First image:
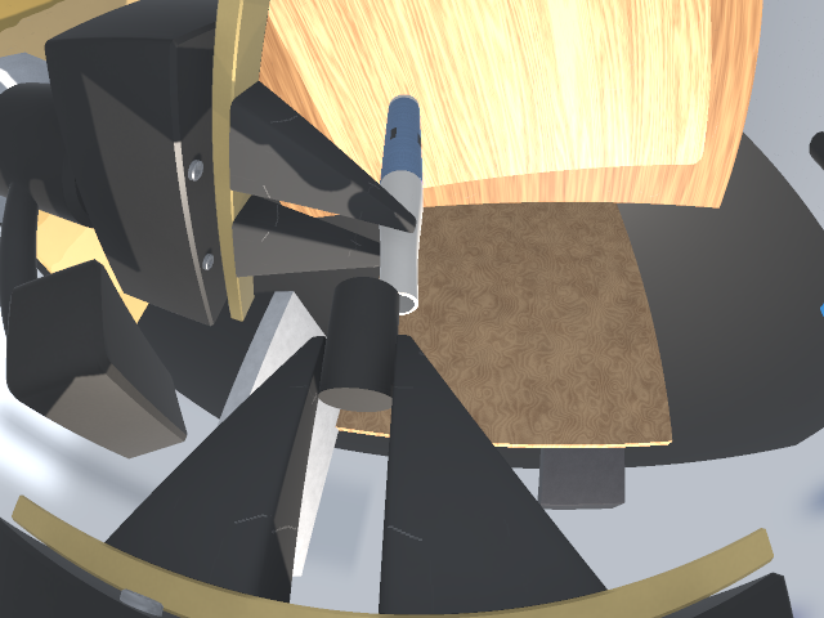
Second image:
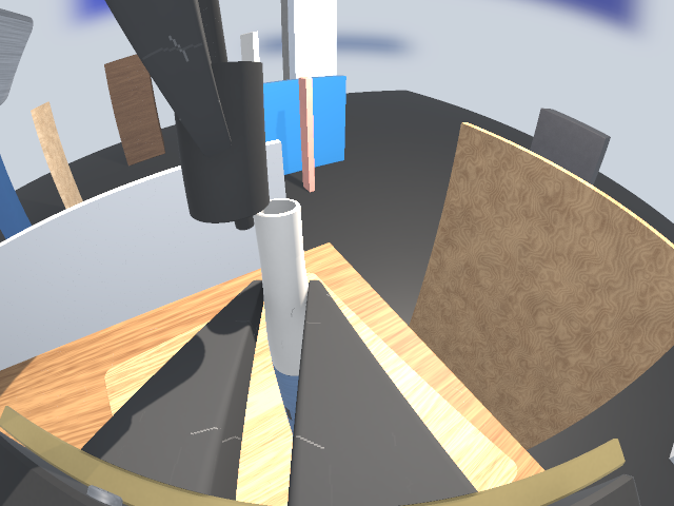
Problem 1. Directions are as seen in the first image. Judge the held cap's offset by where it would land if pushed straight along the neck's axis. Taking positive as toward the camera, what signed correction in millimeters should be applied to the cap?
-8.5 mm

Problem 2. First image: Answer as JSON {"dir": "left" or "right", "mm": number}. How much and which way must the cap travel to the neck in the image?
{"dir": "right", "mm": 7.4}

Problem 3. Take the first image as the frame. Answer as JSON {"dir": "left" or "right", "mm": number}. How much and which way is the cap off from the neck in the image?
{"dir": "left", "mm": 7.4}
